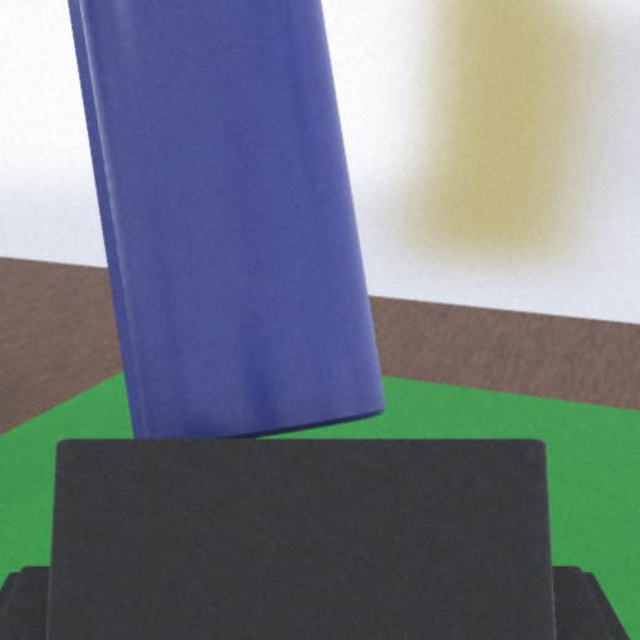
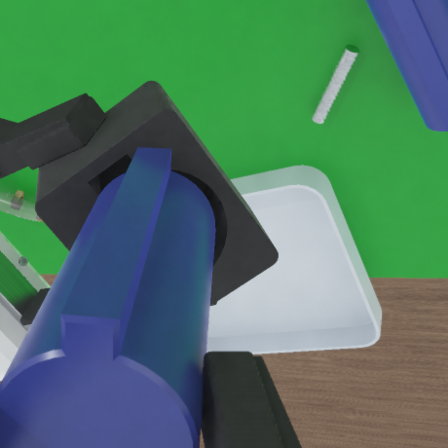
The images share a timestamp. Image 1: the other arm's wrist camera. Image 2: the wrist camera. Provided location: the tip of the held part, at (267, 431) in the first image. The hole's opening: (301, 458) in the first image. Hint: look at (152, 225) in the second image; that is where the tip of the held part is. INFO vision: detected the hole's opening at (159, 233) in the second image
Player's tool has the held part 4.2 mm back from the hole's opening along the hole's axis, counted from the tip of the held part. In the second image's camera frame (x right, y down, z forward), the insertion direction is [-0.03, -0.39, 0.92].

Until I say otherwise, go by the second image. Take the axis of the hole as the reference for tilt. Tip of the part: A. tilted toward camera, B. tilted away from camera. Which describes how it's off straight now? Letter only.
B
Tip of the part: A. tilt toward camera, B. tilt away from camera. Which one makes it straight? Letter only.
A
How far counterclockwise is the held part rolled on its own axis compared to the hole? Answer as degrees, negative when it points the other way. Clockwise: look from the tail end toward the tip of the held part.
-37
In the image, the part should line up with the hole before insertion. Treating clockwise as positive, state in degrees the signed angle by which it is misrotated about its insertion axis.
+37°
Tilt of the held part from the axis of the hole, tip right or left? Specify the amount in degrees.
Right, 12°
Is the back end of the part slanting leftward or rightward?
It slants leftward.
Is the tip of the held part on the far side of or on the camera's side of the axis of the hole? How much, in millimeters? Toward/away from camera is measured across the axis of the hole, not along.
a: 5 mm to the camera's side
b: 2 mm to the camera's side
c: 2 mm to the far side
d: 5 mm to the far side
a
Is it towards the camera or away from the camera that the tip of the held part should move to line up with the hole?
Away
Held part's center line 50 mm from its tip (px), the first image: (219, 121)
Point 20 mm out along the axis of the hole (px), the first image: (301, 334)
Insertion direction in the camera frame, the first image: [0.00, 0.98, -0.19]
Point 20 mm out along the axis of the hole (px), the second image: (168, 262)
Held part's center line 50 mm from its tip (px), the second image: (130, 304)
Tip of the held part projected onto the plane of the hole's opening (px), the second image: (151, 220)
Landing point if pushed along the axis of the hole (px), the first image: (267, 458)
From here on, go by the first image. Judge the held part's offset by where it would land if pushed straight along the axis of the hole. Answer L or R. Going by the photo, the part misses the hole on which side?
L
